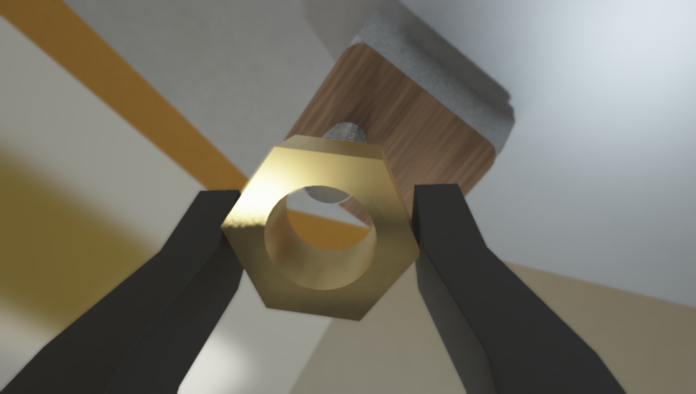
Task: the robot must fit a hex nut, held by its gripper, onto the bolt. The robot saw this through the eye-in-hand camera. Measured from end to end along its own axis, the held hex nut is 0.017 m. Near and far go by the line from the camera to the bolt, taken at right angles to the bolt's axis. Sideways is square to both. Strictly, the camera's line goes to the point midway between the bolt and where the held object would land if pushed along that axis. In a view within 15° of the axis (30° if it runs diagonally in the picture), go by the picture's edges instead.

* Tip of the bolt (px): [328, 175]
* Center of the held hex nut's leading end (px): [330, 209]
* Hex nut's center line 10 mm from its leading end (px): [325, 225]
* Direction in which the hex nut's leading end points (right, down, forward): [0.07, -0.29, 0.95]
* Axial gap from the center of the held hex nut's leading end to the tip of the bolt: 28.0 mm
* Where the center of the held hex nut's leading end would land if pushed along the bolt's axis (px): [341, 179]
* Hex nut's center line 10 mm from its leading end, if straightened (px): [325, 225]

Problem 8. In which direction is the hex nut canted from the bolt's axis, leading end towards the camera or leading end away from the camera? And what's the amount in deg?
0 degrees

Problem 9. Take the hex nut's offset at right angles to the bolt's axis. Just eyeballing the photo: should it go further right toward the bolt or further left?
It should go further left.

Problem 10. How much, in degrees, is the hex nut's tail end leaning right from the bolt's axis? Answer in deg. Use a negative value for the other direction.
0
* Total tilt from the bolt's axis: 0 degrees
